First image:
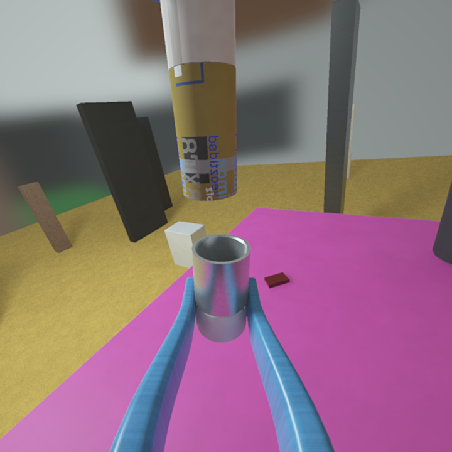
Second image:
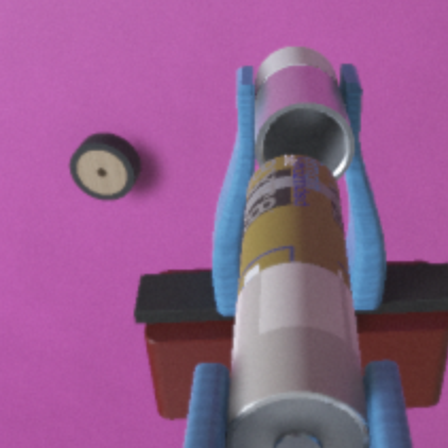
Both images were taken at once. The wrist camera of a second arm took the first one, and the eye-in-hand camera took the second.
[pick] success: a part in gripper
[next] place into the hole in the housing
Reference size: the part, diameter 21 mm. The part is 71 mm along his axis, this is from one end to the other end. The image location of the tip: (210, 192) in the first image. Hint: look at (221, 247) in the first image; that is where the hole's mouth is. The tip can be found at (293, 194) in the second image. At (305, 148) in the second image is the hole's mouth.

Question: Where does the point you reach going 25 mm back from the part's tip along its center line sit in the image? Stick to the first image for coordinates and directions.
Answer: (205, 122)
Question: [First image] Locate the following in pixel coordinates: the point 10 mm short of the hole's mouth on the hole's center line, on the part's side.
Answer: (221, 226)
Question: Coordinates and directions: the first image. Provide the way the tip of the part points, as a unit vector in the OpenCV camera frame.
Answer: [0.04, 0.91, 0.42]
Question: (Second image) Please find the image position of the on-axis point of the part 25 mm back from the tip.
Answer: (294, 260)
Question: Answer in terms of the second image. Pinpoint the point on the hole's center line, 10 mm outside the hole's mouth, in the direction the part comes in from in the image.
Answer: (307, 167)
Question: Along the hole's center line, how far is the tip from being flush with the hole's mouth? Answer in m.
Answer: 0.0243 m
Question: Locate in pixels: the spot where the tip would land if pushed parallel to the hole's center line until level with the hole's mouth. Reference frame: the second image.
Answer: (288, 147)
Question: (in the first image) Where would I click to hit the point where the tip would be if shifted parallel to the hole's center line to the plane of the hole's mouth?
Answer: (211, 246)
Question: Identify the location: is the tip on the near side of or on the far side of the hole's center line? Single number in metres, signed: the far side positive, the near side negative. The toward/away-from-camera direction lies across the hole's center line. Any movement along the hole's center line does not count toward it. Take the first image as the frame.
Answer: 0.0006
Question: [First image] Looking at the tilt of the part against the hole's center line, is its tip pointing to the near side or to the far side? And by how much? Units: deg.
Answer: 1 degree to the far side
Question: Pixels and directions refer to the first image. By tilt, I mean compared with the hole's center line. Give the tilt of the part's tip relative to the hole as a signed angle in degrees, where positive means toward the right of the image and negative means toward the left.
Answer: +2°
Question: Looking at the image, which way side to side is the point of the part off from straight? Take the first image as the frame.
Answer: Right
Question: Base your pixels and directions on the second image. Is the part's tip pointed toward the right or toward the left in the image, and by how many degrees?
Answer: Toward the right, 2°
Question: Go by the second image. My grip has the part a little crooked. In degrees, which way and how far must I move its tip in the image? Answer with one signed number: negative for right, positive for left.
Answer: 2°
